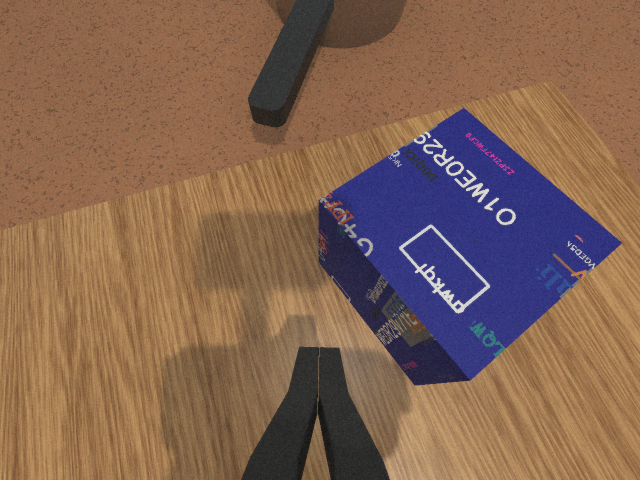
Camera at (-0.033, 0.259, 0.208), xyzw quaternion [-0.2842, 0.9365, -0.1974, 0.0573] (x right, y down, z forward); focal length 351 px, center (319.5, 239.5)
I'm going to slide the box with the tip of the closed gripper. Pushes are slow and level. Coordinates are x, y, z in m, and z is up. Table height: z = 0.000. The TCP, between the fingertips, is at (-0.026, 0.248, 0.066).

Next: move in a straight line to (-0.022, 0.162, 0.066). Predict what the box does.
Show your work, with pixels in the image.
The push goes from (318, 358) to (413, 192).
In the image, it goes mostly up.
The center of mass is at (437, 254). Projected to the push's height, it's at (457, 231).
The push's line passes left of the center of mass.
Pushing up, left of the center of mass, turns it clockwise.
Answer: It slides, and turns clockwise by about 35° (seen from above).

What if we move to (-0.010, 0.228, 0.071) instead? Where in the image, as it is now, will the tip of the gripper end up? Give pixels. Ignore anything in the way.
(314, 290)
